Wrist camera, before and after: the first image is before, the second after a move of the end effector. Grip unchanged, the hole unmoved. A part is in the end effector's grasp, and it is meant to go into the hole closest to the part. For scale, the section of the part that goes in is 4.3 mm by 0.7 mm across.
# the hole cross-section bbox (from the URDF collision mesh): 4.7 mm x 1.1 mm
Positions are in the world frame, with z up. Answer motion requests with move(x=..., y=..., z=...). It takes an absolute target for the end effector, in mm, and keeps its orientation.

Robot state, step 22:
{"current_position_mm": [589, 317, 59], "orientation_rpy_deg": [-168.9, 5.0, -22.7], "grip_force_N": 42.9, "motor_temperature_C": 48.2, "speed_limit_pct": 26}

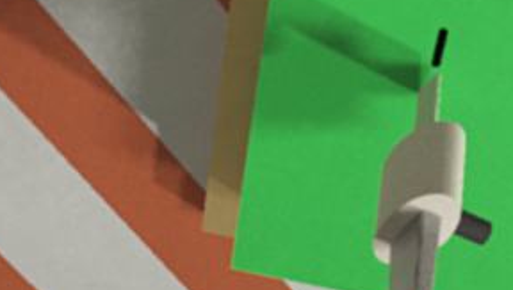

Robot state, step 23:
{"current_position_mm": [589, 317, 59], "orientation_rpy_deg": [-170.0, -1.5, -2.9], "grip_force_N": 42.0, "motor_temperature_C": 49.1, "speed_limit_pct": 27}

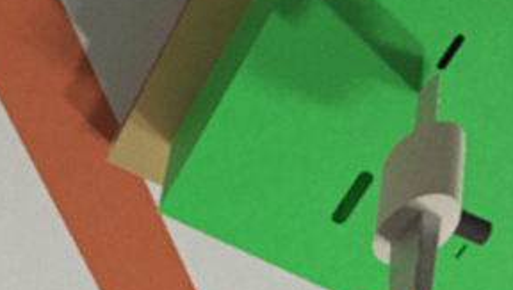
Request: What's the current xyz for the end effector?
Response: [589, 317, 59]
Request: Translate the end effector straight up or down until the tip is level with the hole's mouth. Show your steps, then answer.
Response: Now at [589, 317, 59]
Move by [0, 0, -1]
x: 589 + 0 = 589
y: 317 + 0 = 317
z: 59 - 1 = 58
=> move(x=589, y=317, z=58)
